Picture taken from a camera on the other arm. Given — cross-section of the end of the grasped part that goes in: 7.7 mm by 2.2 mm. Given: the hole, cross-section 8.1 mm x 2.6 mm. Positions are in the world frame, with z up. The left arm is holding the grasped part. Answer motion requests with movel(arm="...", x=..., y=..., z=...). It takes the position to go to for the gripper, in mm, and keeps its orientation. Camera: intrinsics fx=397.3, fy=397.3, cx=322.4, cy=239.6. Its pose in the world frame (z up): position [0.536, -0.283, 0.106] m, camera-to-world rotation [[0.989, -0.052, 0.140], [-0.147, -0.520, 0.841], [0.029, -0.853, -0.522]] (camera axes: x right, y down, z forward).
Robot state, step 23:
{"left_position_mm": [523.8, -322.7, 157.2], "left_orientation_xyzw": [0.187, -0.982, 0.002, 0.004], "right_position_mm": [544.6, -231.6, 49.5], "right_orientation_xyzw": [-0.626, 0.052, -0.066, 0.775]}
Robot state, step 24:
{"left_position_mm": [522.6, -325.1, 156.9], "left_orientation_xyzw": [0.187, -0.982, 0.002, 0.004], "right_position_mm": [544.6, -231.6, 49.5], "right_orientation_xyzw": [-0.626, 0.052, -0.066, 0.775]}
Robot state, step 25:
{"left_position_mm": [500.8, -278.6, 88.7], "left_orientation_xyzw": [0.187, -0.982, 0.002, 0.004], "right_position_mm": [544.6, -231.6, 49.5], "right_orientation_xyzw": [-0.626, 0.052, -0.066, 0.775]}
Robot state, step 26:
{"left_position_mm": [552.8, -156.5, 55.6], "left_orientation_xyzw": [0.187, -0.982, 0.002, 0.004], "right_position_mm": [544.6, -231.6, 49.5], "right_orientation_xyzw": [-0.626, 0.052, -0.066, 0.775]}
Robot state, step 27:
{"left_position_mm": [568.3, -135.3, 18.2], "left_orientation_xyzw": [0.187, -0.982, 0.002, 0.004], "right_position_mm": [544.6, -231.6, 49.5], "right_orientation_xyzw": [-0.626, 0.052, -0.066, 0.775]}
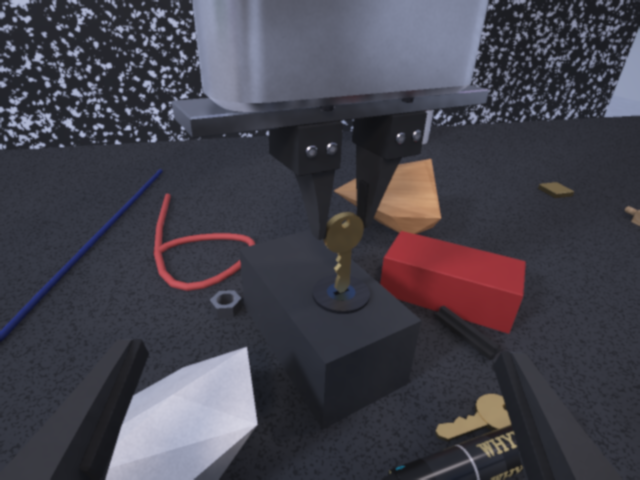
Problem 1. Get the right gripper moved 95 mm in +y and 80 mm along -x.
movel(arm="right", x=464.6, y=-136.6, z=49.5)

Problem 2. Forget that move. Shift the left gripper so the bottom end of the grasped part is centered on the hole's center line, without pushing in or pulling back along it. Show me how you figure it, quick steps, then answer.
Now at [568.3, -135.3, 18.2]
Move by [0.0, 0.1, 0.0]
x: 568.3 + 0.0 = 568.3
y: -135.3 + 0.1 = -135.2
z: 18.2 + 0.0 = 18.2
Final answer: movel(arm="left", x=568.3, y=-135.2, z=18.2)
